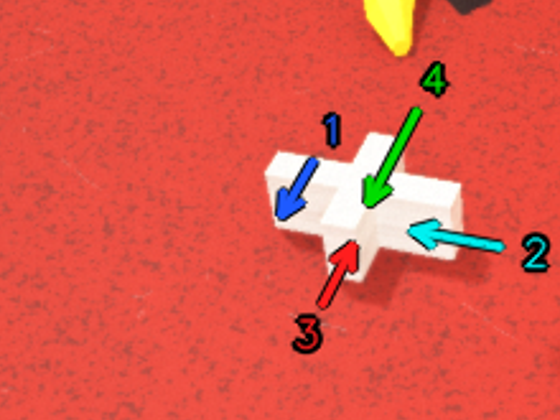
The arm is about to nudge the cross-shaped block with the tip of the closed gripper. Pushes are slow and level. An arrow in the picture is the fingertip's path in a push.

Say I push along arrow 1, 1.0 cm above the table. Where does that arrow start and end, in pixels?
From [313, 161] to [281, 214]

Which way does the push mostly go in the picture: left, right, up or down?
down

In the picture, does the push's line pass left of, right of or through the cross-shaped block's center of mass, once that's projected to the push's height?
Left of it

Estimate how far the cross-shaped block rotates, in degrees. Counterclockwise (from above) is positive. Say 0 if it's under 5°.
37
